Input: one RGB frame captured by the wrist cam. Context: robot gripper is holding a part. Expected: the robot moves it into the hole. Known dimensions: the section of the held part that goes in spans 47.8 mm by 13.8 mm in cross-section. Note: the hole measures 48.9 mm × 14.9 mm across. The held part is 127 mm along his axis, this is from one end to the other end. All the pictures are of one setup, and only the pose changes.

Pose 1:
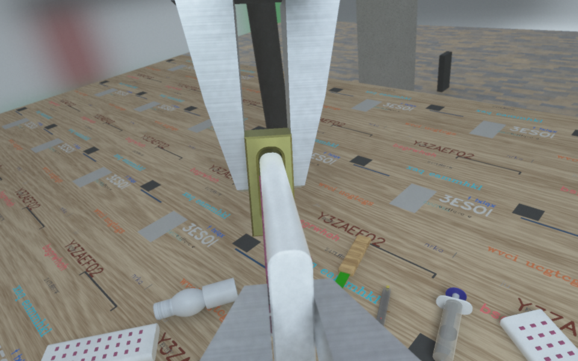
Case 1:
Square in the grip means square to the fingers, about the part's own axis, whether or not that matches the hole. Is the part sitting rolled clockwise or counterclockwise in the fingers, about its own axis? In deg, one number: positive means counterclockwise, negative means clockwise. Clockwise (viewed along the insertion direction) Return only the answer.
0.0

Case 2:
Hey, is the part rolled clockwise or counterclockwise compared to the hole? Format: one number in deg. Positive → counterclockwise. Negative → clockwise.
0.0

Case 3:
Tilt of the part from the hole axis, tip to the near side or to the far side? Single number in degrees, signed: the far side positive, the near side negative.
0.0
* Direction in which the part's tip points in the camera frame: [-0.09, -0.30, 0.95]

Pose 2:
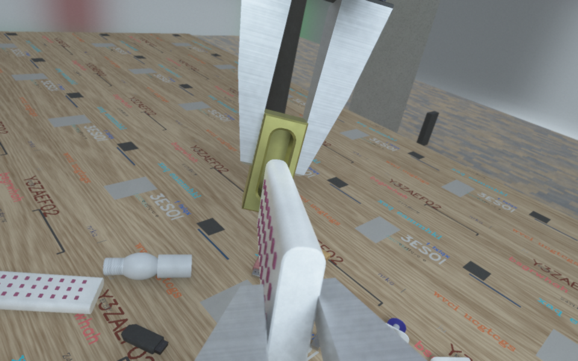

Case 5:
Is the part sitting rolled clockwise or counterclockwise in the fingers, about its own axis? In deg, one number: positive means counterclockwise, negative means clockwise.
-12.0

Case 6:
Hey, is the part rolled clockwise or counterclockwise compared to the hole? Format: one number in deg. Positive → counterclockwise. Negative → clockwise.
5.2

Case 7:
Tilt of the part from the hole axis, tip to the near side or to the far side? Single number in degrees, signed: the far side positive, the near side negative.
1.7
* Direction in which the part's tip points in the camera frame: [-0.09, -0.27, 0.96]

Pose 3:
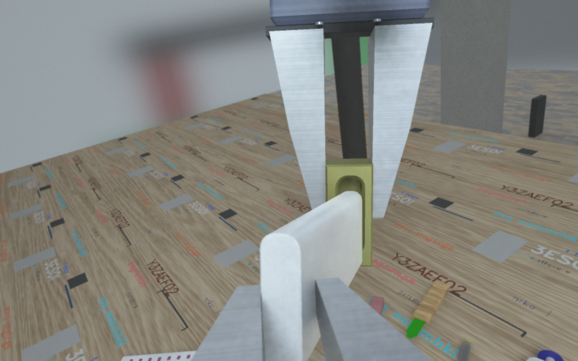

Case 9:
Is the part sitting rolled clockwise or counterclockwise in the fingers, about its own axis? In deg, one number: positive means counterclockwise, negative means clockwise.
-2.9

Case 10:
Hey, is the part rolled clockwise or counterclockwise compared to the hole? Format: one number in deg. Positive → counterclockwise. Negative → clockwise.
0.8

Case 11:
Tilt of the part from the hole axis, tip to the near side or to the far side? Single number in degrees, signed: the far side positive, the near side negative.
9.0
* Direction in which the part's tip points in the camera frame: [0.33, -0.09, 0.94]
